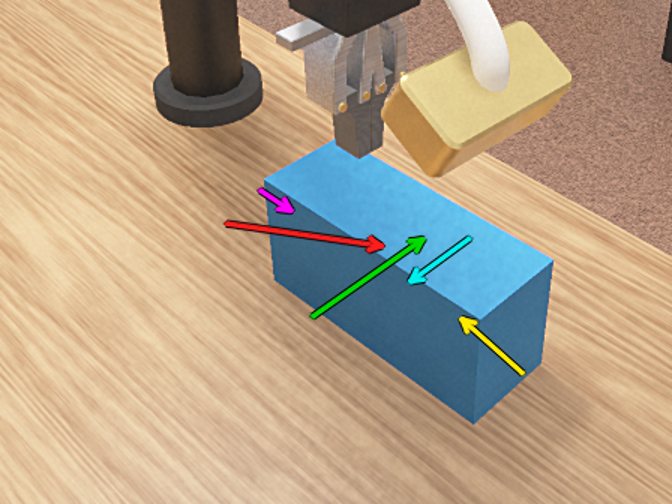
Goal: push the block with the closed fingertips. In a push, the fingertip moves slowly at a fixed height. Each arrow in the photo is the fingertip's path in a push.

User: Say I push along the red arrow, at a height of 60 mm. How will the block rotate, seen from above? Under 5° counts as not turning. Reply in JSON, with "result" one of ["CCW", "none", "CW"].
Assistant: {"result": "CW"}
